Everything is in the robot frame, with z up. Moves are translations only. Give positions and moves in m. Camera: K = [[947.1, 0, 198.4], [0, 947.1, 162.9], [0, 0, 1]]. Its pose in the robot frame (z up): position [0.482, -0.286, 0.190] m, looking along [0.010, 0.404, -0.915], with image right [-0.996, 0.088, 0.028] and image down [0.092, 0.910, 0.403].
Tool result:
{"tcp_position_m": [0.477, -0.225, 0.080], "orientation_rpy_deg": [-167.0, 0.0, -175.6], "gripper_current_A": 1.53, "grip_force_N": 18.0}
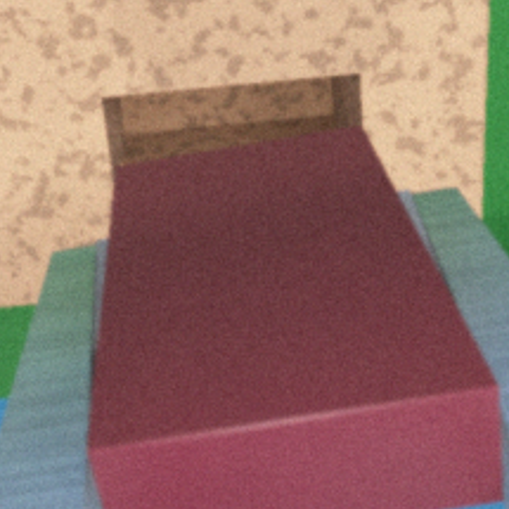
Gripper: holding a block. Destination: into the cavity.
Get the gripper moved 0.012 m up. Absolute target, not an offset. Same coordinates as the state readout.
[0.477, -0.225, 0.092]

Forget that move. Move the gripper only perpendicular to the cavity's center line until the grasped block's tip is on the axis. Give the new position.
[0.477, -0.222, 0.080]
